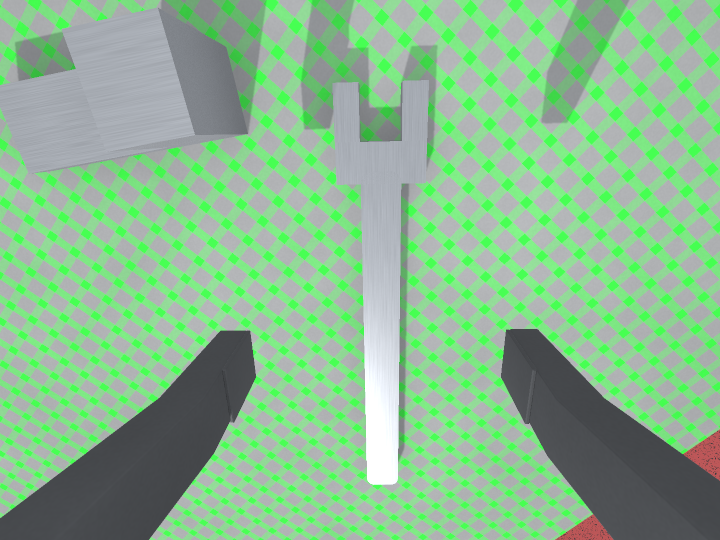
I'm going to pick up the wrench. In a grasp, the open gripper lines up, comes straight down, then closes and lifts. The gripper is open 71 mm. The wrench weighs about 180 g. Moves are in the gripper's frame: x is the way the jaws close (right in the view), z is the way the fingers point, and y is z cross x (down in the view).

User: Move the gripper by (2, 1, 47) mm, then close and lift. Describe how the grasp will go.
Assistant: It's held firmly, and lifts cleanly.
